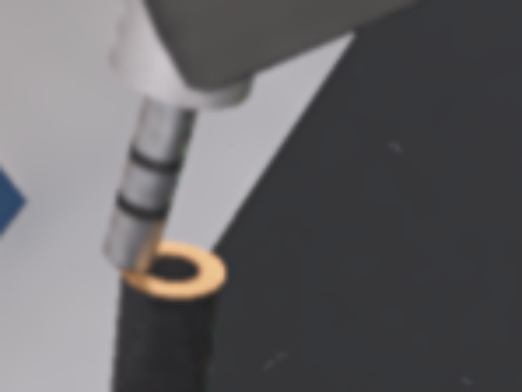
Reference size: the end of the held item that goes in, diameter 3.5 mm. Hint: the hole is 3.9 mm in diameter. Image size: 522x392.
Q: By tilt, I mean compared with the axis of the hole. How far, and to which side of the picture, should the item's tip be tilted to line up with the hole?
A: 9° to the right

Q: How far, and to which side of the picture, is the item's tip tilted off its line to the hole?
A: 9° to the left

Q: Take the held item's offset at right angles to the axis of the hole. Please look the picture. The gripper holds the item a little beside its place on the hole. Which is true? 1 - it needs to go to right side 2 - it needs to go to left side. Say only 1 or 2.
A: 1

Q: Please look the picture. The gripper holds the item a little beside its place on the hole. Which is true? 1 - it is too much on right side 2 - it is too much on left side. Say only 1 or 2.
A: 2

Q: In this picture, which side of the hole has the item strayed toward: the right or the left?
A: It has strayed toward the left.
